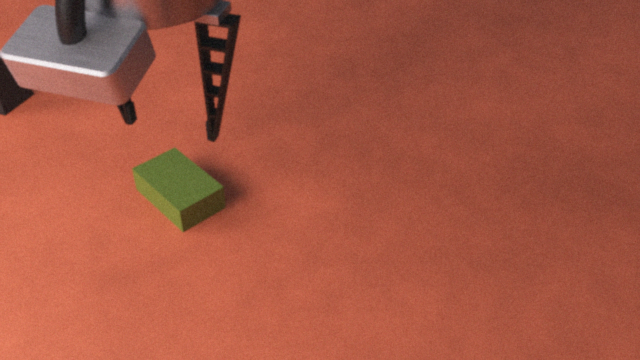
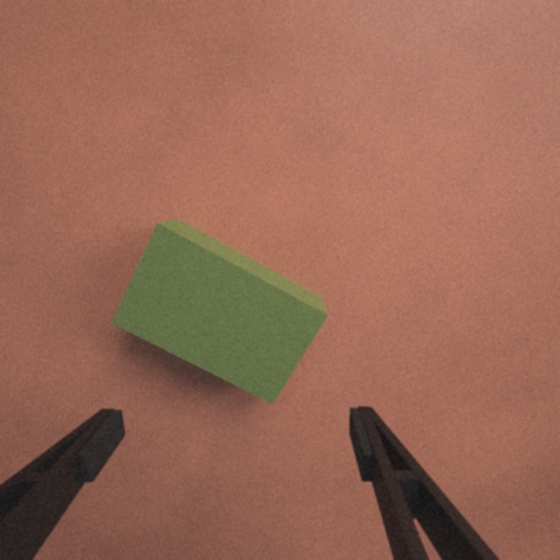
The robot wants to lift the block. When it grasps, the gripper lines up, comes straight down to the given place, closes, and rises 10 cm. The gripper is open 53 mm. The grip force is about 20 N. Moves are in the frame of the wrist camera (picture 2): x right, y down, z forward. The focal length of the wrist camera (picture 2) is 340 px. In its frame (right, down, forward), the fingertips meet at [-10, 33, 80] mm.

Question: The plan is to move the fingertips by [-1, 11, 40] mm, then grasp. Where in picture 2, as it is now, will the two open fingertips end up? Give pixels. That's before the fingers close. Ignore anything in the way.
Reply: [174, 404] and [324, 403]

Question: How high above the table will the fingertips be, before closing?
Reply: 8 mm

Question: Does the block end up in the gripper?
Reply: No

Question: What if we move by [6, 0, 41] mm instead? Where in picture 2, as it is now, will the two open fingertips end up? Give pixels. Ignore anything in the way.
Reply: [192, 373] and [340, 371]

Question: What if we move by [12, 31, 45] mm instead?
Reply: [213, 455] and [357, 454]

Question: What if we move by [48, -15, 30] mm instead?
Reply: [315, 335] and [479, 333]

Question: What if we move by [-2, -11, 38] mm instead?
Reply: [168, 343] and [321, 341]

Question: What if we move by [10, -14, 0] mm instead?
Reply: [168, 362] and [393, 359]
